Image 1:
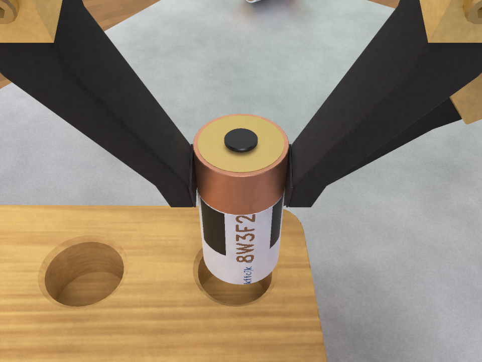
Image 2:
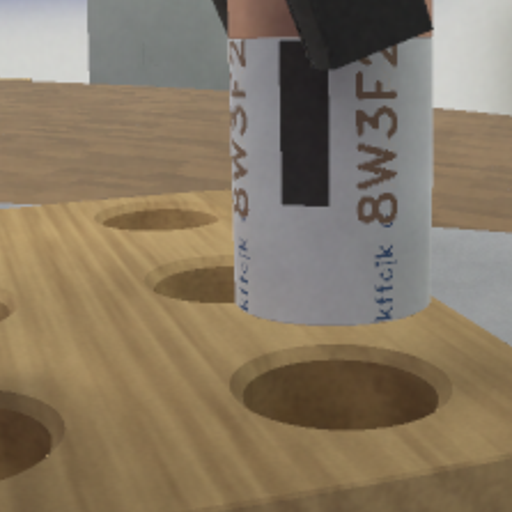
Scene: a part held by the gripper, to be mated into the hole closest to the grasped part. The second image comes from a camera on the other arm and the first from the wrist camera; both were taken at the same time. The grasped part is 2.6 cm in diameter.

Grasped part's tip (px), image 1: x=240, y=252
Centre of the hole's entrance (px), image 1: x=235, y=268
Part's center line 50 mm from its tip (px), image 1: x=240, y=142
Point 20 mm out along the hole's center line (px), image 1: x=238, y=234
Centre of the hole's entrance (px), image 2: x=341, y=383
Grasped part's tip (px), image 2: x=332, y=301
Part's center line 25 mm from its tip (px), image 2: x=331, y=113
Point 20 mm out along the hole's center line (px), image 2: x=343, y=243
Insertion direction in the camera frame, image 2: [0.00, 0.94, 0.34]
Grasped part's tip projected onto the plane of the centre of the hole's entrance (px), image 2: x=331, y=387
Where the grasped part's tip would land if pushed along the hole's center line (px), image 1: x=238, y=273
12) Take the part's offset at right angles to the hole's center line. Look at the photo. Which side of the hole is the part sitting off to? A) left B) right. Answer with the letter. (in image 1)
B
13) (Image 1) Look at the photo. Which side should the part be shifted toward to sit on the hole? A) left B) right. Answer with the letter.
A
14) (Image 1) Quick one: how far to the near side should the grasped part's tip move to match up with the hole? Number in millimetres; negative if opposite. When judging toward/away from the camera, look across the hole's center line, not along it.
-1.8
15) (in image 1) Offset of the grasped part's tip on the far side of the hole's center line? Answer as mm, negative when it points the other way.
-1.8
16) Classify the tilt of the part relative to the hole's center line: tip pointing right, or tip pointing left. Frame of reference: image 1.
Right
